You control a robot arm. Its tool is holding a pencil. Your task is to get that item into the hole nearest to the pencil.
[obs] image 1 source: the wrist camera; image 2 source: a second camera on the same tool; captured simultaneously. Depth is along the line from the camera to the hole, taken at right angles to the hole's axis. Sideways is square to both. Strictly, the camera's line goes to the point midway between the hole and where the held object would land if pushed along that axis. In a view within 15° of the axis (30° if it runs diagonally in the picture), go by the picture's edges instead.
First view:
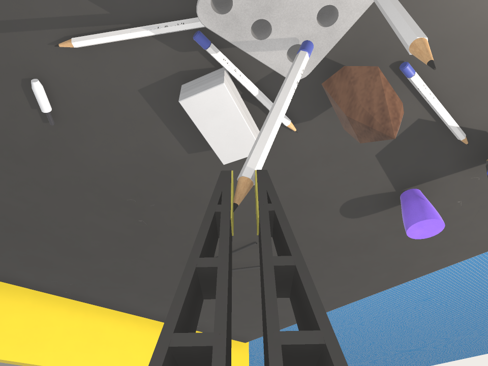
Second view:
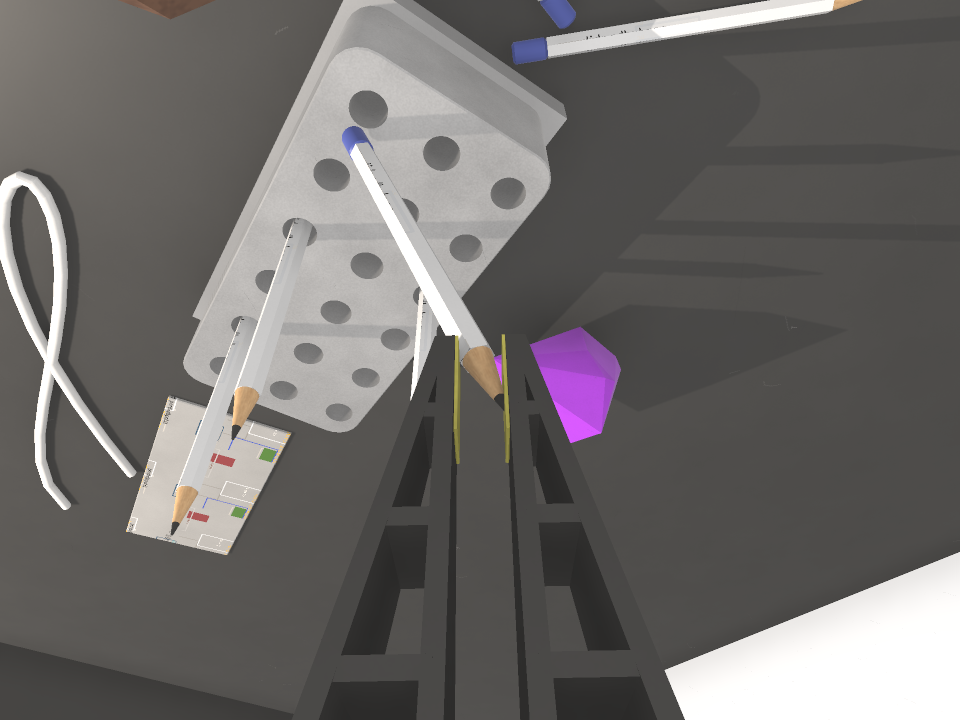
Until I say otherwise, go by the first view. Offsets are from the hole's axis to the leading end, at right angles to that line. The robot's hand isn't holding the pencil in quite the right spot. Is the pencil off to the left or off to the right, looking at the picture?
It's off to the right.

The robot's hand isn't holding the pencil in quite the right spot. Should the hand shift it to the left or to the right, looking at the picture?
It should shift it to the left.

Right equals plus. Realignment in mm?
-8.2 mm

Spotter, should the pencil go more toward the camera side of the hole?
No

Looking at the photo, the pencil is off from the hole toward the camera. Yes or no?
Yes

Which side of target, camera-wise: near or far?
Near.

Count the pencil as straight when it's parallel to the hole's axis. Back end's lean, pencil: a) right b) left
b

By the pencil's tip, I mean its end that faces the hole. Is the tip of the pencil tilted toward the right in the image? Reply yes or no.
yes
